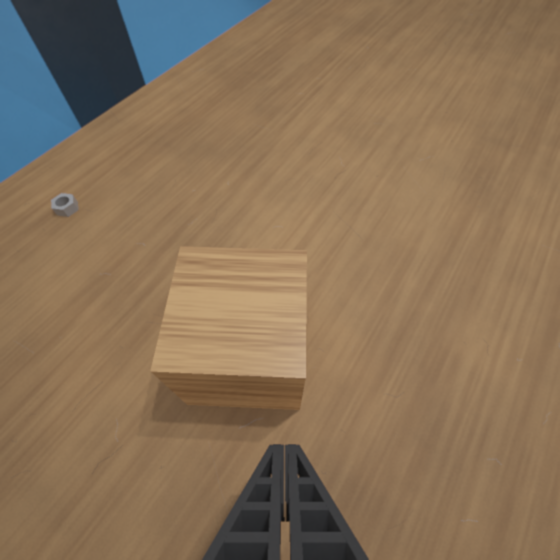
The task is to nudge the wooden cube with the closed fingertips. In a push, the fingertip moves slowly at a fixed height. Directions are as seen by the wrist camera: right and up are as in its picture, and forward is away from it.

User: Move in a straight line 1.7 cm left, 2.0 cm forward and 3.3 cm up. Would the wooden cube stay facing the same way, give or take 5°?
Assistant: Yes

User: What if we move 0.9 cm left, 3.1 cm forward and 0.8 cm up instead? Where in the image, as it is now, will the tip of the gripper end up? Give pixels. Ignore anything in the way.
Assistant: (264, 402)

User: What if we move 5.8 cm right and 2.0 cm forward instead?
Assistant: (414, 430)
